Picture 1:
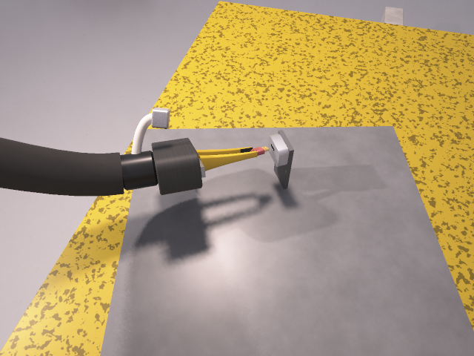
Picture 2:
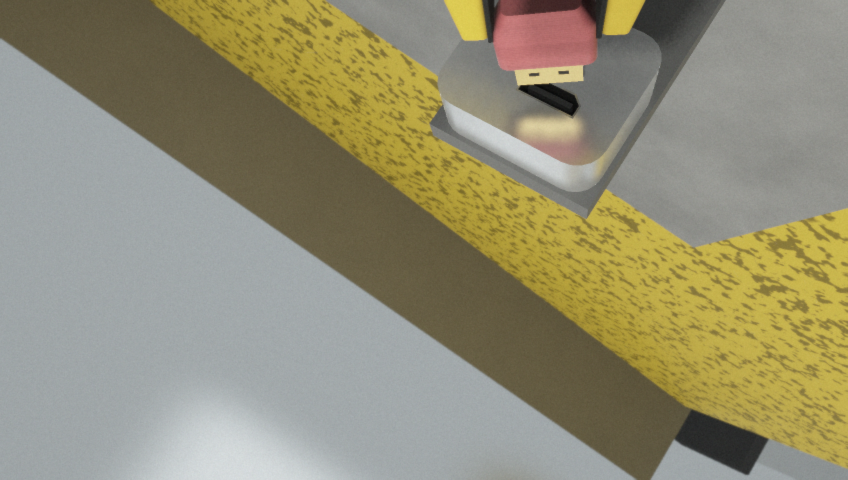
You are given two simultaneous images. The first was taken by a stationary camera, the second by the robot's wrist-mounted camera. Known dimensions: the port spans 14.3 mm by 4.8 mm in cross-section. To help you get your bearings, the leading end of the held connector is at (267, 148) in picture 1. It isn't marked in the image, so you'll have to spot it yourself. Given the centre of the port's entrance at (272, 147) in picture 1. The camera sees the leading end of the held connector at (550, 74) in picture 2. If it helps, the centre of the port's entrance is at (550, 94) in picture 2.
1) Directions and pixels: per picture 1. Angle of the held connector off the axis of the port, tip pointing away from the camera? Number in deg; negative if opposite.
4
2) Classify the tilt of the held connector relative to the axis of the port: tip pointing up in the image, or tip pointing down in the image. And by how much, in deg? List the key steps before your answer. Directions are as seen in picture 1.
Tip at (267, 148)
10 mm back along its center line: (261, 150)
If it were straight, that would be at (261, 150)
The difference has a component of 0.2 px down in the image
At about 0.63 px/mm, that's 0.2 / 0.63 = 0.3 mm
Its tail end leans asin(0.3 / 10) = 2° that way, so its tip points up in the image
Final answer: up, 2 deg
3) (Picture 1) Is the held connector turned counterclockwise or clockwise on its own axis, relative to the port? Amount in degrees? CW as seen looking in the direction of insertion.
counterclockwise, 31 deg
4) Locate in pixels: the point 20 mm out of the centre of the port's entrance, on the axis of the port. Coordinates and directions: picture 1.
(260, 150)
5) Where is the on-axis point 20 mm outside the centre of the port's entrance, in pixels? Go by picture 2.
(550, 46)
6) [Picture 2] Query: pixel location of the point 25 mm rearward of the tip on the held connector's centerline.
(541, 5)
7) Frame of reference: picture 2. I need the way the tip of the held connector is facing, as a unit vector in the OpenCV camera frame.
[0.24, 0.29, 0.93]
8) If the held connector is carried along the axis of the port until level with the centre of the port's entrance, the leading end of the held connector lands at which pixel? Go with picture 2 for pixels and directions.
(550, 94)
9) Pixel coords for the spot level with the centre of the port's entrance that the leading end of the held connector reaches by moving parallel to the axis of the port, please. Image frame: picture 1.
(272, 147)
